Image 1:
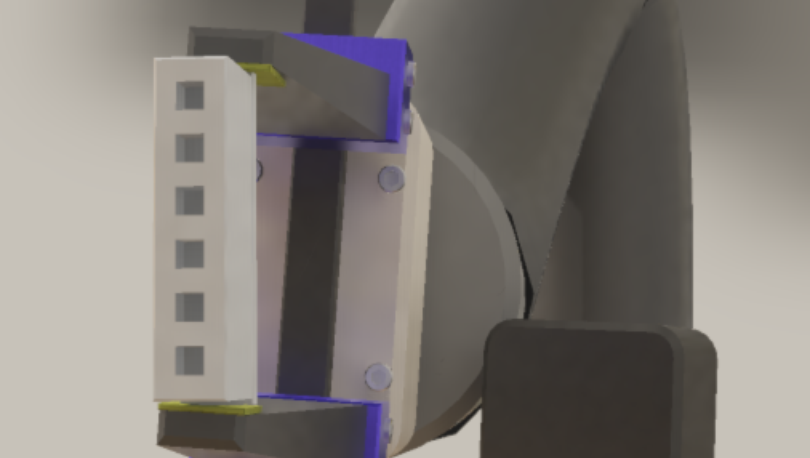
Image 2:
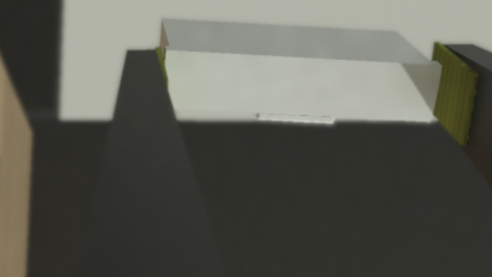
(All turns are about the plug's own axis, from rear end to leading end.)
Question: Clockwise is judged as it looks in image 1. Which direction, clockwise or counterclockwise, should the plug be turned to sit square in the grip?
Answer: Clockwise
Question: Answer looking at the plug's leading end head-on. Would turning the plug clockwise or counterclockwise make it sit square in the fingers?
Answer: Clockwise
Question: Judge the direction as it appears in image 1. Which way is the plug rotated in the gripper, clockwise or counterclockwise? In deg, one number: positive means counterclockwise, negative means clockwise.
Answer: 4
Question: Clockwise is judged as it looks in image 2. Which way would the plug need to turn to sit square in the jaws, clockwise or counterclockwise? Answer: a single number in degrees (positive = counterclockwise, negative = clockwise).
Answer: 4
